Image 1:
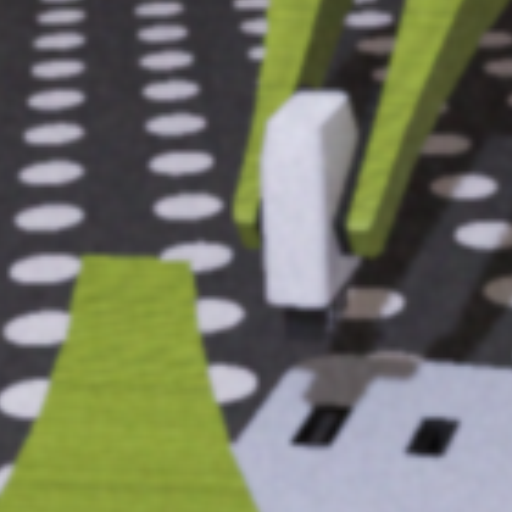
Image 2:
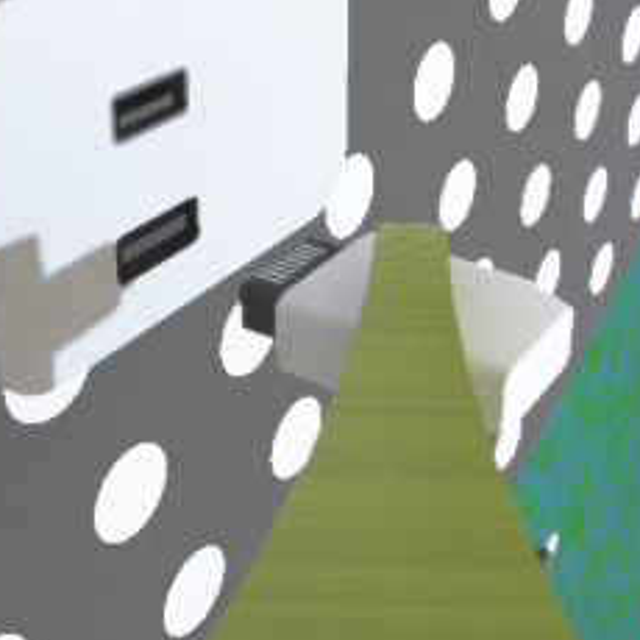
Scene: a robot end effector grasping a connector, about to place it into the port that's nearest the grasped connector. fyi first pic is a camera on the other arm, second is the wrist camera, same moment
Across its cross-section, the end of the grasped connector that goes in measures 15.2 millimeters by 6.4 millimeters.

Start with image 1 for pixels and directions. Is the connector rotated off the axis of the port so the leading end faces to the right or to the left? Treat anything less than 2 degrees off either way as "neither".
neither

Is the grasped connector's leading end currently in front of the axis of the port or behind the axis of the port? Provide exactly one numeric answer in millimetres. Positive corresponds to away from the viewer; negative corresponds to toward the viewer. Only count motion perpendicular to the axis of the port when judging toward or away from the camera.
0.1

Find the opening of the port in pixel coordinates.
(322, 425)

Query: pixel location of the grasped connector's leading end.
(316, 322)

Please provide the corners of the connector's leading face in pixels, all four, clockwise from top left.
(311, 302), (348, 306), (322, 343), (283, 339)

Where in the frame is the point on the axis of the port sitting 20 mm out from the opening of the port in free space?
(318, 314)

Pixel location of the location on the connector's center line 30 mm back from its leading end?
(309, 144)

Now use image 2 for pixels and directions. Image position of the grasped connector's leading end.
(276, 281)

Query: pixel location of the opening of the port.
(159, 239)

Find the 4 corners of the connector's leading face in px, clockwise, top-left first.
(237, 284), (311, 234), (312, 278), (239, 331)

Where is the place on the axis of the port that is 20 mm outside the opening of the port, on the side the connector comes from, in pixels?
(287, 282)

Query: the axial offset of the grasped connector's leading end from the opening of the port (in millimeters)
18.5 mm

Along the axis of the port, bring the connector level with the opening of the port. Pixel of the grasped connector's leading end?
(159, 241)

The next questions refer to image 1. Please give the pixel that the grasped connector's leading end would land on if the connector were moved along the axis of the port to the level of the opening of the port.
(320, 425)

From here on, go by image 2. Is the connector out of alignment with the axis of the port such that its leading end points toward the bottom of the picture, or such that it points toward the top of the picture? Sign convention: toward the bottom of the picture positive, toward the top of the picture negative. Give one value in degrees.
0
